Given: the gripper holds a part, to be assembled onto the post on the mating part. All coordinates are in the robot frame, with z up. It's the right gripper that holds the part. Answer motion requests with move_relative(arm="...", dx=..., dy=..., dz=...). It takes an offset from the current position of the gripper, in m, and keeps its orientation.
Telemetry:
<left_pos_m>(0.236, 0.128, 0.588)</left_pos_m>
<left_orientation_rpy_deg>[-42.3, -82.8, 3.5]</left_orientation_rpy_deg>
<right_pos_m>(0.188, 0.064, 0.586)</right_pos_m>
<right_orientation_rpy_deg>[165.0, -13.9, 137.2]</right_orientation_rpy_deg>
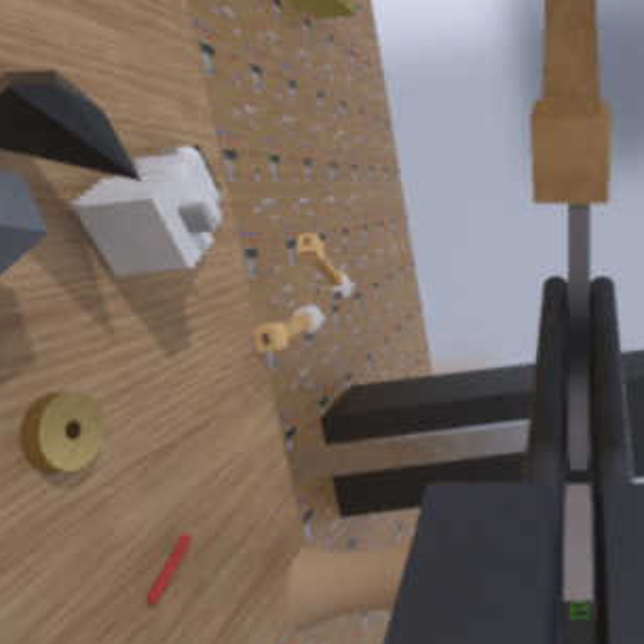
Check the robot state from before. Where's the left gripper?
(0.236, 0.128, 0.588)
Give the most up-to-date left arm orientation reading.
[-42.3, -82.8, 3.5]
